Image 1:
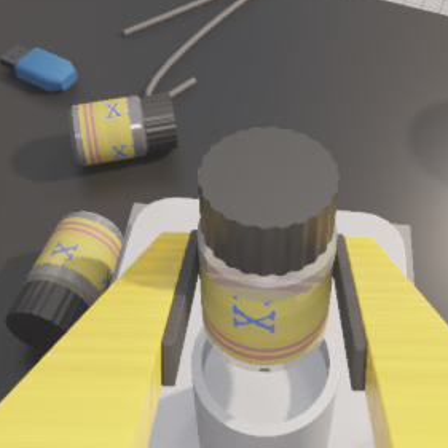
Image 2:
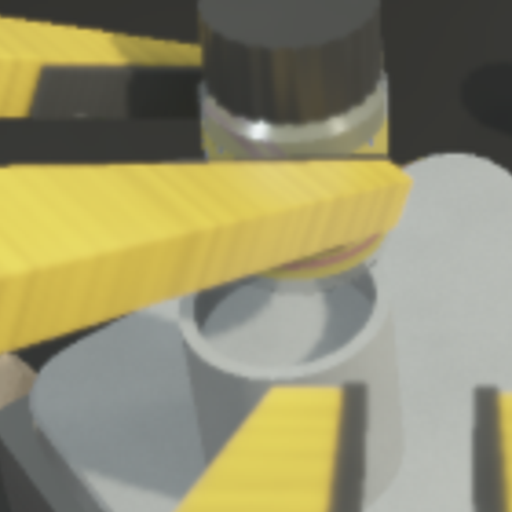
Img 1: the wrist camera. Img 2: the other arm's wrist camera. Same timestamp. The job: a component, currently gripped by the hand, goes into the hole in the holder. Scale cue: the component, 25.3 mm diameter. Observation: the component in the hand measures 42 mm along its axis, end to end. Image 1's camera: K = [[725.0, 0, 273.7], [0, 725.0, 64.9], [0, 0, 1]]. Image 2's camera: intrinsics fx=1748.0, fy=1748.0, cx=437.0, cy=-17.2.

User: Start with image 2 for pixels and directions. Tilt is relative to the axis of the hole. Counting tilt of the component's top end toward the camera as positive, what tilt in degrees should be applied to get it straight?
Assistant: 2°
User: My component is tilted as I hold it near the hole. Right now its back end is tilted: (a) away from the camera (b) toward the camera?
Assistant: a
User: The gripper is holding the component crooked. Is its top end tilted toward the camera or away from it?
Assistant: away
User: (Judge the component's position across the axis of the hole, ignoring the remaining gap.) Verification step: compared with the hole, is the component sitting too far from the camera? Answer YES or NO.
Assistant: YES
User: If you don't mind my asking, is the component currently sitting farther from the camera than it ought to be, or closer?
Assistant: farther
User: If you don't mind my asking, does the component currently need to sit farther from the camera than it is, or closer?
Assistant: closer
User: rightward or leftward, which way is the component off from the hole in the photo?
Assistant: rightward
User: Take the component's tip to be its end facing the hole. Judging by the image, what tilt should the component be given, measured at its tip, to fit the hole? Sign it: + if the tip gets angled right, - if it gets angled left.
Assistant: 3°
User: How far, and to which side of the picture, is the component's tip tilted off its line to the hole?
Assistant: 3° to the left
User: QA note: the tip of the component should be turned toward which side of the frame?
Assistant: Right
